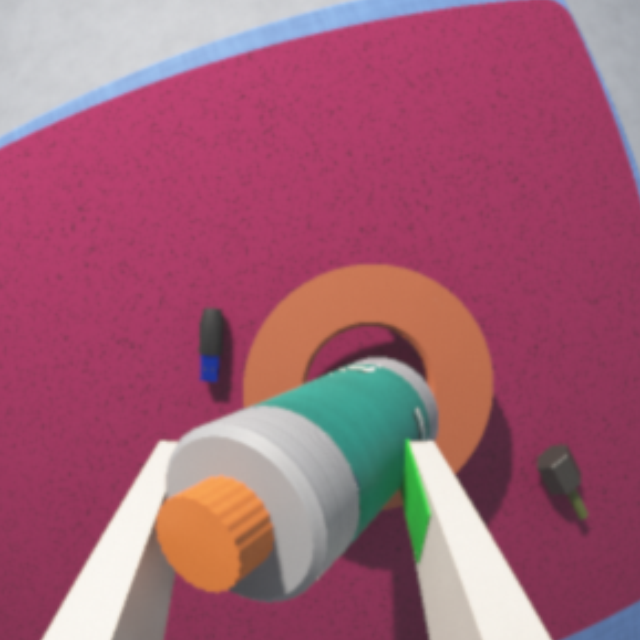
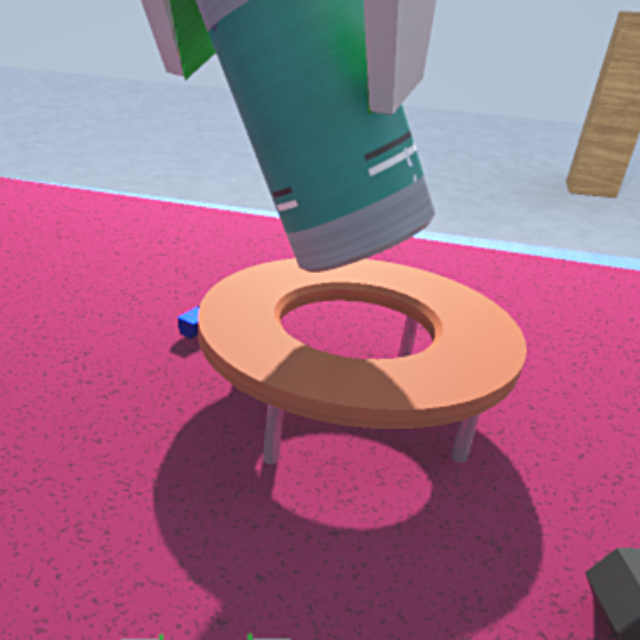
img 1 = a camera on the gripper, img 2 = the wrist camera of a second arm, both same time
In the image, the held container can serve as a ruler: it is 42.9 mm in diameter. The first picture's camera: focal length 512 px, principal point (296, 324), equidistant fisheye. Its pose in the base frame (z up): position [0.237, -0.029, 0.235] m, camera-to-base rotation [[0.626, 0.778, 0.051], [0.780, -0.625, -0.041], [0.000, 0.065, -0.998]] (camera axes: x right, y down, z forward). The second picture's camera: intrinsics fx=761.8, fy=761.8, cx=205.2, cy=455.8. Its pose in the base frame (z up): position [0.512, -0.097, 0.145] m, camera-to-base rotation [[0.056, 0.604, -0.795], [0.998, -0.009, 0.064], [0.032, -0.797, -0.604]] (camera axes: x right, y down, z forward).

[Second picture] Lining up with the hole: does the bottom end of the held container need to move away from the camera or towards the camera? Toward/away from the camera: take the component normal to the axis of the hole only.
away
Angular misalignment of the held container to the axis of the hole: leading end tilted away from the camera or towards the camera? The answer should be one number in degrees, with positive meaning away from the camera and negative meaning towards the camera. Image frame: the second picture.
-9.6
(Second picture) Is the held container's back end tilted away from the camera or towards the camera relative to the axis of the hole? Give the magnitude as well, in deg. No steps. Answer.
9.6° away
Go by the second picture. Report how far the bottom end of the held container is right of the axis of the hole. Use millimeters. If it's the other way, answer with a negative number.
-0.8
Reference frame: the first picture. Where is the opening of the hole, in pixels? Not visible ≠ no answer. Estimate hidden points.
(369, 389)
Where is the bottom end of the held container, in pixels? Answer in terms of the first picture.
(382, 415)
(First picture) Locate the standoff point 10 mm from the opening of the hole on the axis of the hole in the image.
(373, 394)
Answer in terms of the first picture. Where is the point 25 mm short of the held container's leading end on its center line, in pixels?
(354, 436)
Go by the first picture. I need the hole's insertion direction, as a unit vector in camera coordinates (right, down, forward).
[0.00, -0.07, 1.00]
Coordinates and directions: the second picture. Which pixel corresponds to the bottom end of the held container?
(367, 245)
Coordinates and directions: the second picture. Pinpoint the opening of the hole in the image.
(357, 317)
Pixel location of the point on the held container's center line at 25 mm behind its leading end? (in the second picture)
(339, 164)
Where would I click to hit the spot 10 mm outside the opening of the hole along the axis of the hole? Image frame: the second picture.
(362, 289)
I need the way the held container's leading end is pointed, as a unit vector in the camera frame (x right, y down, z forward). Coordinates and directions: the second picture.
[0.40, 0.85, 0.33]
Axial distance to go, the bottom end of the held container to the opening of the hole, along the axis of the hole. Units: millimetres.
26.4 mm
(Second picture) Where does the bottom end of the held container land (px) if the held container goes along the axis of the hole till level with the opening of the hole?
(354, 323)
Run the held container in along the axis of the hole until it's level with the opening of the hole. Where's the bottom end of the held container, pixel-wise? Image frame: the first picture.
(371, 400)
